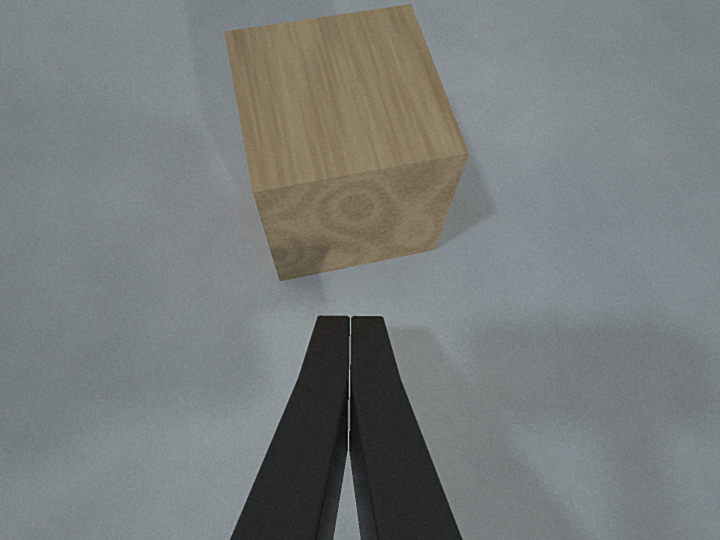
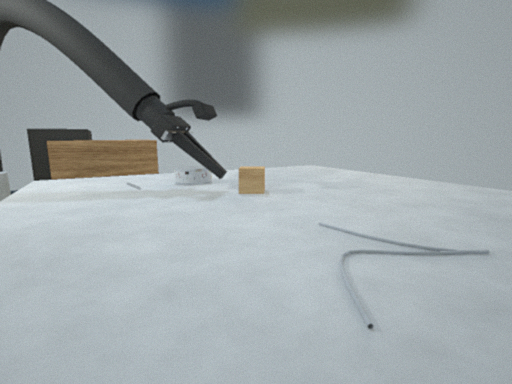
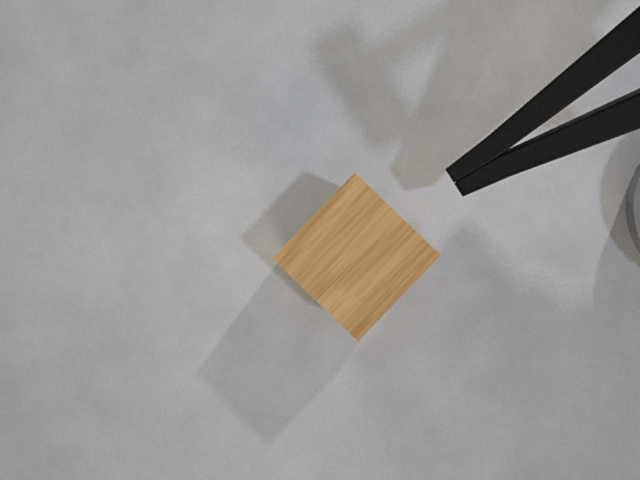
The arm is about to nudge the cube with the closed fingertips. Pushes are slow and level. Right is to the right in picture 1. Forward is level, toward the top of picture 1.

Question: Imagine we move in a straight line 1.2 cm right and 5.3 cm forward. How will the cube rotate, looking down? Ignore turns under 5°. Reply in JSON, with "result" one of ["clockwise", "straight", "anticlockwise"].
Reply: {"result": "anticlockwise"}

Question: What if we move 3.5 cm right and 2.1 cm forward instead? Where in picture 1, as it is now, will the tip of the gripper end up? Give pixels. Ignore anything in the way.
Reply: (503, 265)

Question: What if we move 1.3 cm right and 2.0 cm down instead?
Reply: (401, 374)
